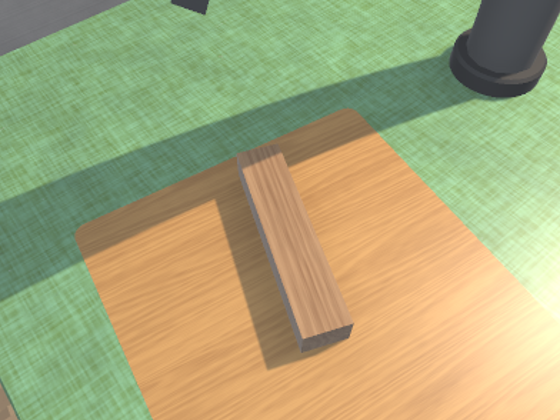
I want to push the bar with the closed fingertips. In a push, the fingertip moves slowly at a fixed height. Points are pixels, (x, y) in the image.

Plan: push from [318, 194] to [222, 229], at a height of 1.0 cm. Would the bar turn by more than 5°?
Yes
